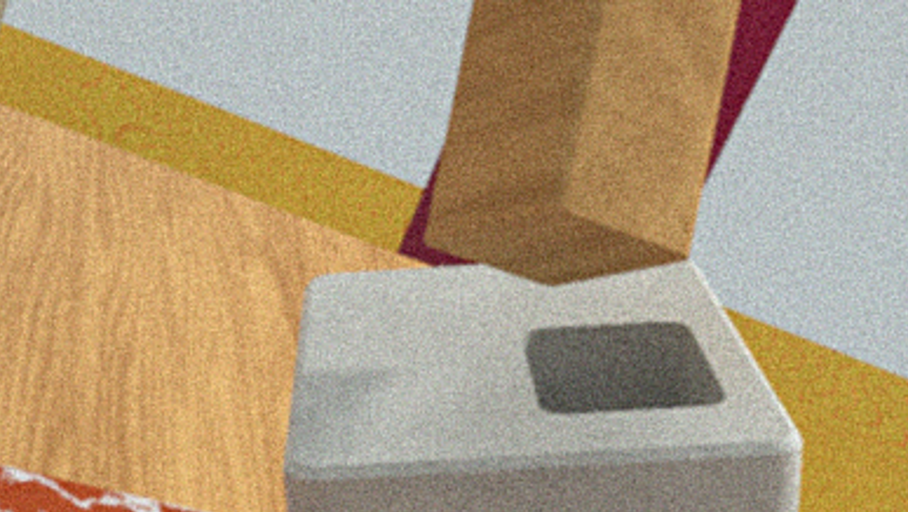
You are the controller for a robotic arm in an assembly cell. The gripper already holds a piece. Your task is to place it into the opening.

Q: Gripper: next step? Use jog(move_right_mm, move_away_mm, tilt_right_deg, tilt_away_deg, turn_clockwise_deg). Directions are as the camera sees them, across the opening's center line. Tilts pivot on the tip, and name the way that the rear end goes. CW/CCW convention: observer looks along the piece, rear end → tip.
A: jog(4.5, 3.9, -11, -31, 25)
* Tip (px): (550, 250)
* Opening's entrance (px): (618, 364)
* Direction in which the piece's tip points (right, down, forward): [-0.20, 0.98, -0.02]
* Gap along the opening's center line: 9.2 mm
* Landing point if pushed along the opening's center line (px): (552, 385)
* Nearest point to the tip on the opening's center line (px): (618, 232)
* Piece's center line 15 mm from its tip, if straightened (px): (547, 6)
